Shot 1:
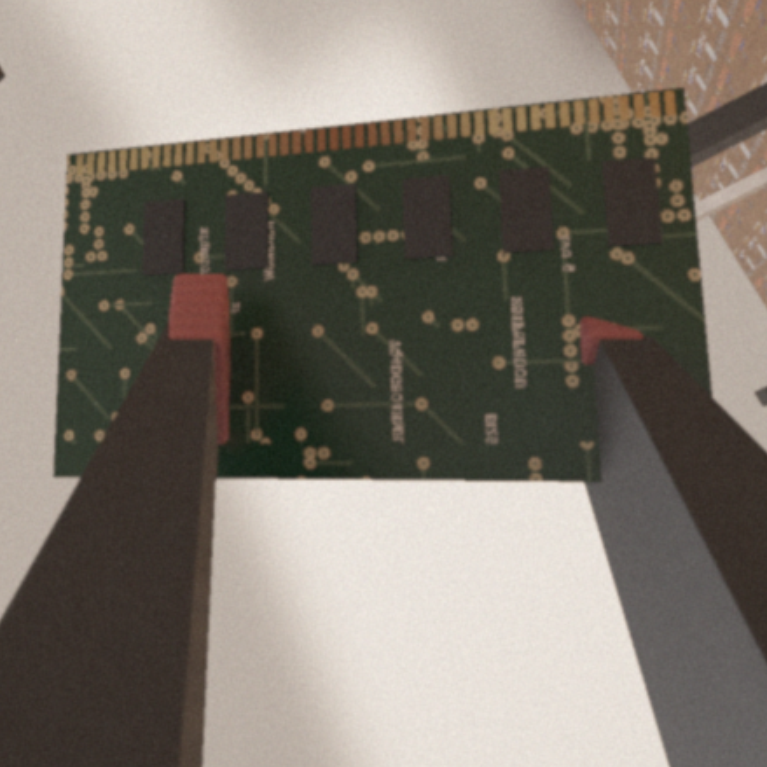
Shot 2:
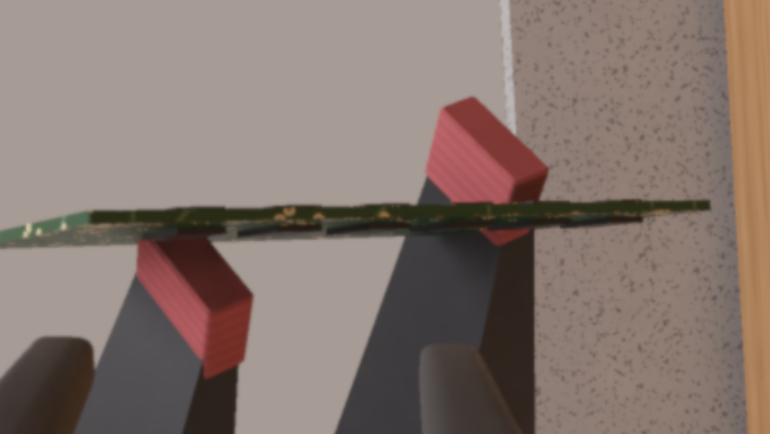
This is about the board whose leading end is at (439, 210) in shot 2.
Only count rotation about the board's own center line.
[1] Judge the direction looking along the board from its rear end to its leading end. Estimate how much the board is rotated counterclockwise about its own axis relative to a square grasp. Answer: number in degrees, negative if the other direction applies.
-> 18
